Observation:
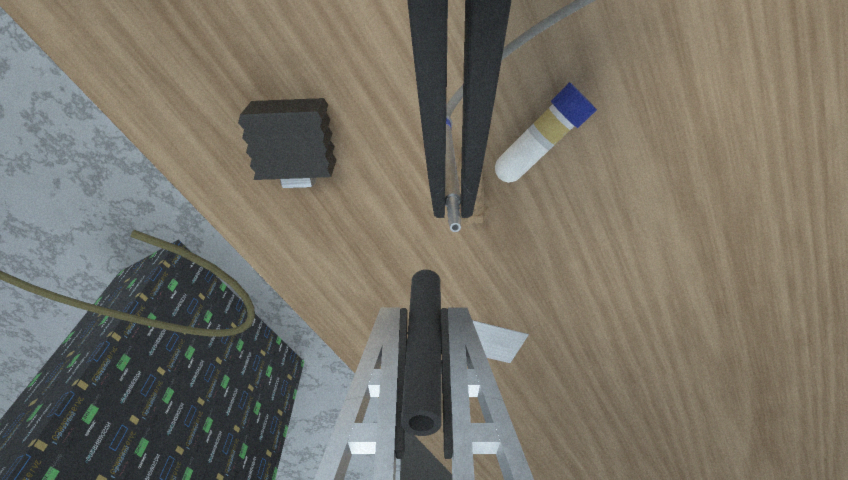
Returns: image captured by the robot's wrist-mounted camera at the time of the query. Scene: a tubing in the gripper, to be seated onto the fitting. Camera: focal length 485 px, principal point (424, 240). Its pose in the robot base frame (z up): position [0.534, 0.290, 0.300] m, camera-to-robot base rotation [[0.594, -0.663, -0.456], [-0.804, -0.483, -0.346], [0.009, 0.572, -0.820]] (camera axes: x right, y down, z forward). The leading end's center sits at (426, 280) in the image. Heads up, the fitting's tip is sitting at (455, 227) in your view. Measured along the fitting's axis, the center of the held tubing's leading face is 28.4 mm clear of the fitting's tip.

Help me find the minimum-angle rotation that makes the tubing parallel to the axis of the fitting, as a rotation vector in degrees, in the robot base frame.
[1, 1, 0]

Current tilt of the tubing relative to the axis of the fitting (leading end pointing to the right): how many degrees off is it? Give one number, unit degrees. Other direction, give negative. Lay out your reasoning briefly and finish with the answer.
Leading end at (426, 280)
30 mm back along its center line: (423, 372)
If it were straight, that would be at (426, 371)
The difference has a component of 3.9 px to the left
At about 4.98 px/mm, that's 3.9 / 4.98 = 0.8 mm
Its tail end leans asin(0.8 / 30) = 2° that way, so its leading end points to the right
So: 2

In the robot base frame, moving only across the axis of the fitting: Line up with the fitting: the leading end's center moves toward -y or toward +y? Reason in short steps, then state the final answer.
Move to the right ≈ 8.9 mm, along [0.65, -0.76, 0.01]
Move away from the viewer ≈ 2.0 mm, along [-0.76, -0.65, 0.05]
y: 8.9 × -0.76 + 2.0 × -0.65 = -8.1 mm
So: -y

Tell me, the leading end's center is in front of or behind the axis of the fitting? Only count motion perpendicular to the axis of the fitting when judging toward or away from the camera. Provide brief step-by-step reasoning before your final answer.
Leading end at (426, 280), fitting at (455, 227)
Gap along the axis ≈ 28.4 mm
Pushed straight on, it lands at (425, 223)
Its miss has a component of 5.6 px toward the viewer
Scale that way ≈ 2.84 px/mm
Offset = 5.6 / 2.84 = 2.0 mm
So: in front

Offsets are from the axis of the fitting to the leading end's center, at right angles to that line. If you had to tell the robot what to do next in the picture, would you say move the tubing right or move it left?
I'd say move it right.

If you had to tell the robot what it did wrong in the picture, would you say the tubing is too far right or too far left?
I'd say it's too far left.
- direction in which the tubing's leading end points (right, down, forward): [0.02, -0.54, 0.84]
